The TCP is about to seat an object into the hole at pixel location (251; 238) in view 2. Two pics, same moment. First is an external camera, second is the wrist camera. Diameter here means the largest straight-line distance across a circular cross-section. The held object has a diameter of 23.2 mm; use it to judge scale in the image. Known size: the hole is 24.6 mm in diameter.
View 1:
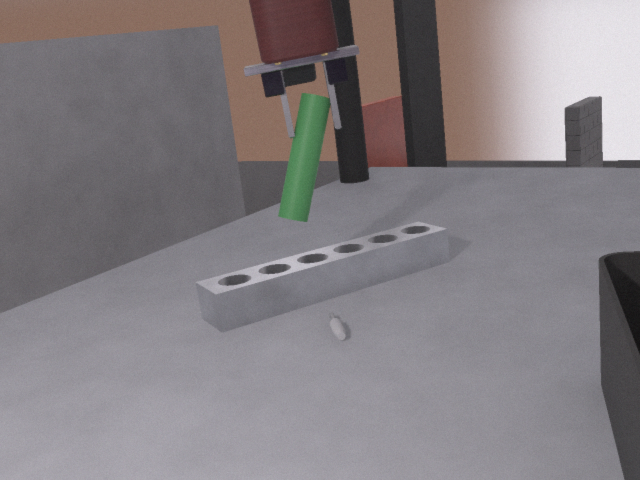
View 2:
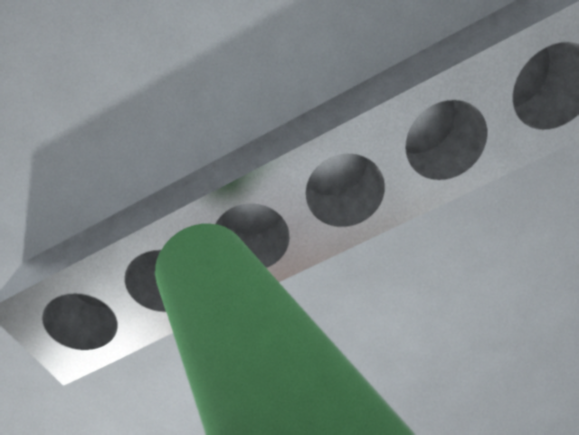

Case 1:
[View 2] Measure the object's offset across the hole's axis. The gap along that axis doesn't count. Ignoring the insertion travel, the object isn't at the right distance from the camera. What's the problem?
It's too close to the camera.

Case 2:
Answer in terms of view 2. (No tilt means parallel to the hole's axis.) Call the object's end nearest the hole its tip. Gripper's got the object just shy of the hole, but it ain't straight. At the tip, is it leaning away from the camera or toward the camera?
Away

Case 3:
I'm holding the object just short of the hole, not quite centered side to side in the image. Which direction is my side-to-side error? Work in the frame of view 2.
Leftward.

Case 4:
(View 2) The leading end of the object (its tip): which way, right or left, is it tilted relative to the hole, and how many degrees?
Left, 17°
